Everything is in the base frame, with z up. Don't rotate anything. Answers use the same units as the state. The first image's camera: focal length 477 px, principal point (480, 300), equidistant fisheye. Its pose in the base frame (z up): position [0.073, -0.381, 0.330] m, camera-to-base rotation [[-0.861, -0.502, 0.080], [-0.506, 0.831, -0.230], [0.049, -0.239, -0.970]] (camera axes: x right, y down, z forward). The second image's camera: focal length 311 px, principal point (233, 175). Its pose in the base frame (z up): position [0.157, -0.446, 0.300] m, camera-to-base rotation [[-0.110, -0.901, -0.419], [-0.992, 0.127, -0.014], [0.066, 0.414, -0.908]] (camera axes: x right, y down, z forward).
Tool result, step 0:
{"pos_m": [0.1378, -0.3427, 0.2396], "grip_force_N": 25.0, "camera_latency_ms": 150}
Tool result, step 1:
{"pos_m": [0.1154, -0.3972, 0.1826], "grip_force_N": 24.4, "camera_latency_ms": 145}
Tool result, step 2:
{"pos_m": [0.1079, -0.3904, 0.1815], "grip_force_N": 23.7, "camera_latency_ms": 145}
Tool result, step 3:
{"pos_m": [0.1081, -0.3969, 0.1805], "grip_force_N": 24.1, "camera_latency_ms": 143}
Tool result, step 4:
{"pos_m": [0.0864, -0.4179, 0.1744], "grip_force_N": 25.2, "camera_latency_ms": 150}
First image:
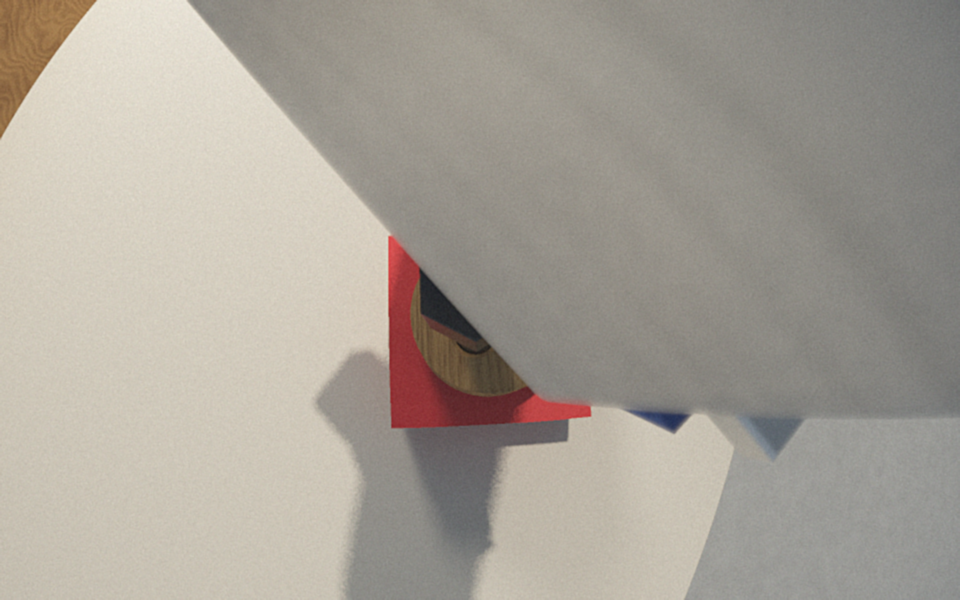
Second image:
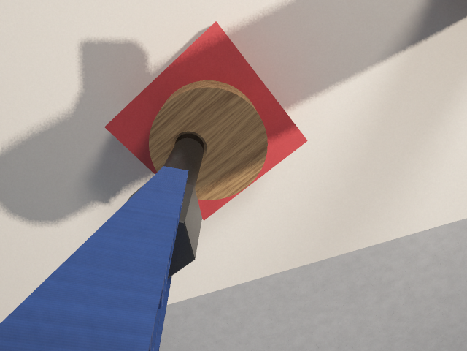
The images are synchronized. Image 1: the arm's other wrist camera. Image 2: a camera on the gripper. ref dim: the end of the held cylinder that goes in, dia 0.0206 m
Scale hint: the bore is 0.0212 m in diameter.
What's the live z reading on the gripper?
0.1744
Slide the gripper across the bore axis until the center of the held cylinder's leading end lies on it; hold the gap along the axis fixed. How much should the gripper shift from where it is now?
[-0.0001, 0.0000, 0.0000]
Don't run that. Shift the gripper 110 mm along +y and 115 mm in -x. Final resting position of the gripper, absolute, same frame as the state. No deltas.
[-0.0286, -0.3079, 0.1744]
